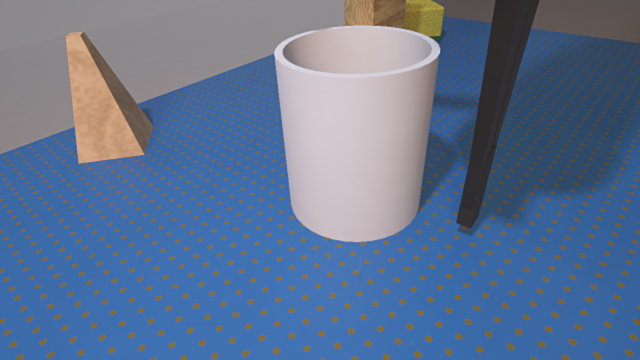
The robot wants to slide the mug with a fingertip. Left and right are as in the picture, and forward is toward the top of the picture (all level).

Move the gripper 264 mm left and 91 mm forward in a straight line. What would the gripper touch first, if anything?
The mug
